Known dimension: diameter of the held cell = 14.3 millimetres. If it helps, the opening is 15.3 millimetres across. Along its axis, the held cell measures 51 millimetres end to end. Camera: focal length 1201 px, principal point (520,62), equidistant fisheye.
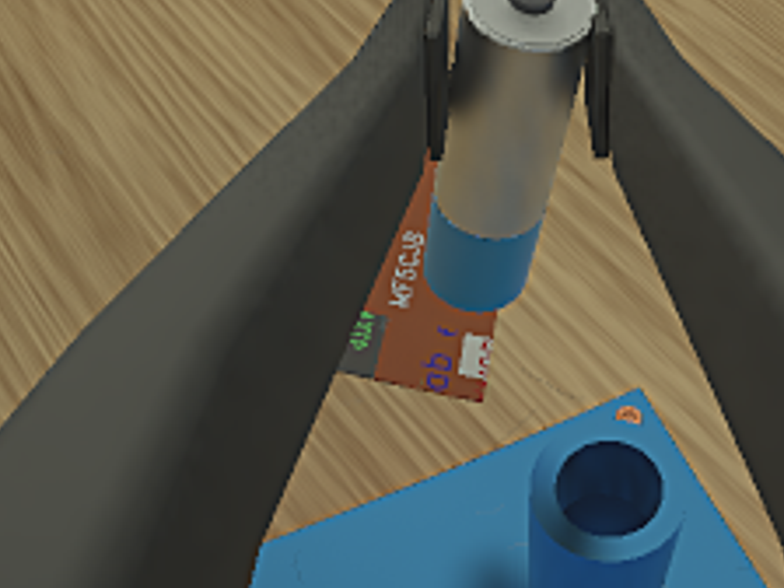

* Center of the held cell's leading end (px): (475,269)
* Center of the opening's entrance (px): (609,488)
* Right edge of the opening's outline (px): (663,488)
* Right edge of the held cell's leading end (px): (527,275)
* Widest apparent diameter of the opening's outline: 108 px
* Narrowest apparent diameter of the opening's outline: 96 px
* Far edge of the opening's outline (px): (609,440)
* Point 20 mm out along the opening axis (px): (618,423)
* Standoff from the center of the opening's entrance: 22.7 mm
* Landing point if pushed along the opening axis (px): (480,355)

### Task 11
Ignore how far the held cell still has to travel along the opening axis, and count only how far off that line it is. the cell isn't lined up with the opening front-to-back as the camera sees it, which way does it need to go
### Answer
forward, toward the camera

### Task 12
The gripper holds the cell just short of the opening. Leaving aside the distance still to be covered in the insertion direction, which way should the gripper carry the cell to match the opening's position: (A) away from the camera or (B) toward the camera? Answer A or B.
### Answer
B

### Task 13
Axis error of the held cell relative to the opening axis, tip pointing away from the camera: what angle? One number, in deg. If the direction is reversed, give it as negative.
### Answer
0

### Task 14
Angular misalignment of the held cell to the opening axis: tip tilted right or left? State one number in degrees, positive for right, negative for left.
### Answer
-8

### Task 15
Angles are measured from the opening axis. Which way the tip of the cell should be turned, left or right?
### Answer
It should be turned to the right.

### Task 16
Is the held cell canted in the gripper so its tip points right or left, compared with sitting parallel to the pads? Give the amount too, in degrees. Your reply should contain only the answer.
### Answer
Left, 8°
